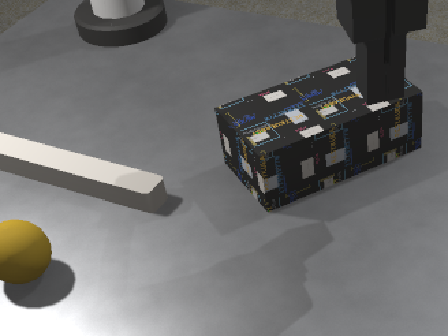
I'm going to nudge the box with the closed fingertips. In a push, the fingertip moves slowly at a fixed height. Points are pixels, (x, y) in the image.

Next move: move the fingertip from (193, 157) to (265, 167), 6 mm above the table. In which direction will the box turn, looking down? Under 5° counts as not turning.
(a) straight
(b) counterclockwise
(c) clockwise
b

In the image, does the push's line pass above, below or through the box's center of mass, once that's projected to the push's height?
Below it

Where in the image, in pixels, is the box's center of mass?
(321, 128)
